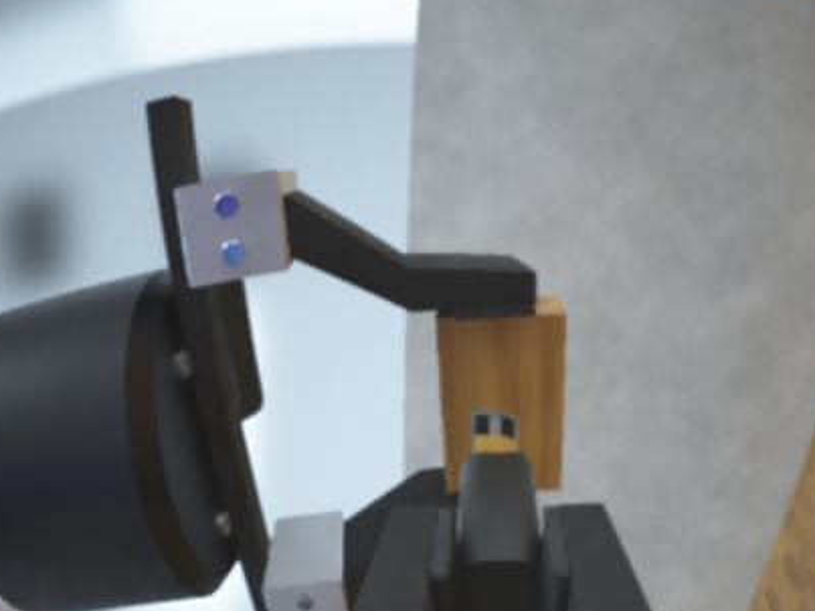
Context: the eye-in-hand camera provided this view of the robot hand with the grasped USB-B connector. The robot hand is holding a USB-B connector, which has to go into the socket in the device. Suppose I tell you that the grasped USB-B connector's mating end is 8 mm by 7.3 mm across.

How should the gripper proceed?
It's lined up and straight, so guide it straight in.
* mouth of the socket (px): (495, 433)
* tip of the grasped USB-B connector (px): (495, 454)
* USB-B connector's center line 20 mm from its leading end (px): (497, 512)
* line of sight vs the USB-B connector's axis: 27°
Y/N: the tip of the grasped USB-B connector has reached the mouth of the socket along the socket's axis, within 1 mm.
no
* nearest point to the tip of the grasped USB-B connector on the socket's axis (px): (495, 454)
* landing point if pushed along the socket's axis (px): (495, 433)
